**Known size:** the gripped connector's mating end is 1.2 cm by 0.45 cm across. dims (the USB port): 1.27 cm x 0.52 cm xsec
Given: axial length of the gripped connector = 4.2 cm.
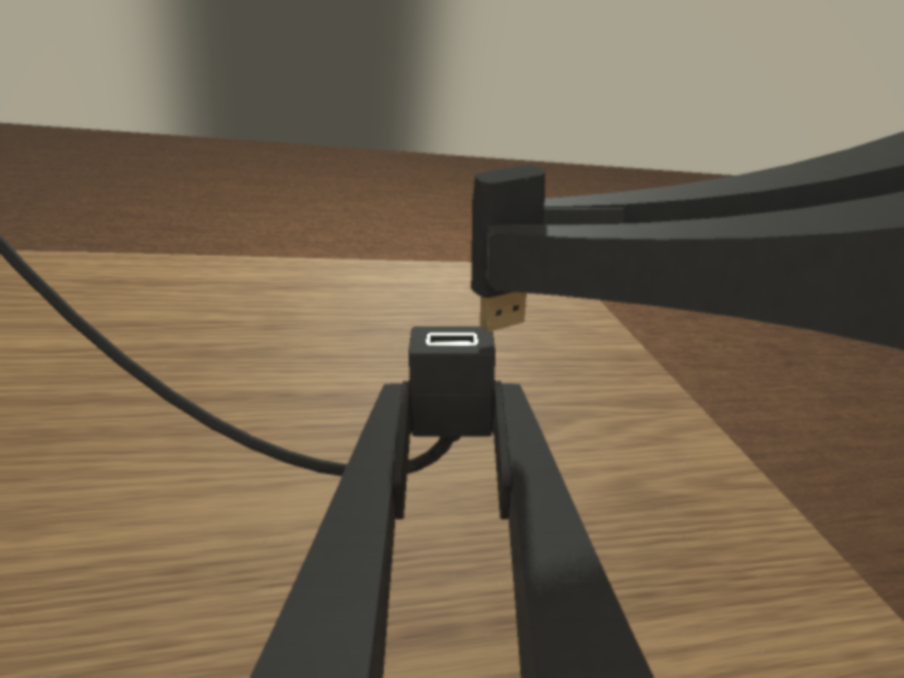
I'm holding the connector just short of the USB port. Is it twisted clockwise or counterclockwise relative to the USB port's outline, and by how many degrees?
Counterclockwise, 26 degrees.
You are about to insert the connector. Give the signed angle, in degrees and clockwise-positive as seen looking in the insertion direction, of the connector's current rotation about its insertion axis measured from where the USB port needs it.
-26°
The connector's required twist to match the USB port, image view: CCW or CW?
CW
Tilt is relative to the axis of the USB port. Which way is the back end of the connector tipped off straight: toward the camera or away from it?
The back end is tipped toward the camera.
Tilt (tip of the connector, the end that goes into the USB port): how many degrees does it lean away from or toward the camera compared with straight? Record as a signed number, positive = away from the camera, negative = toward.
6°
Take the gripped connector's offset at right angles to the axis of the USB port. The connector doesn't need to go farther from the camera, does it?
No, it doesn't.
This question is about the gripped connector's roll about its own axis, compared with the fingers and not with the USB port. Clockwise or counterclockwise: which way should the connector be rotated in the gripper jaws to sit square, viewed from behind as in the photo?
Clockwise
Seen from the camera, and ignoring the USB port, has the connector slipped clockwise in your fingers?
No
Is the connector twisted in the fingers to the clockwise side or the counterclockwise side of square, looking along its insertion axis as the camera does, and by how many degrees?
the counterclockwise side, 26 degrees
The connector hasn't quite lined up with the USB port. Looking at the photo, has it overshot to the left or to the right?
It has overshot to the right.
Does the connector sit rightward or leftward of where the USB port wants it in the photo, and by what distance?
Rightward, 13.7 mm
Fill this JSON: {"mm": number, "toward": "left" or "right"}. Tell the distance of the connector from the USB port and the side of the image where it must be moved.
{"mm": 13.7, "toward": "left"}
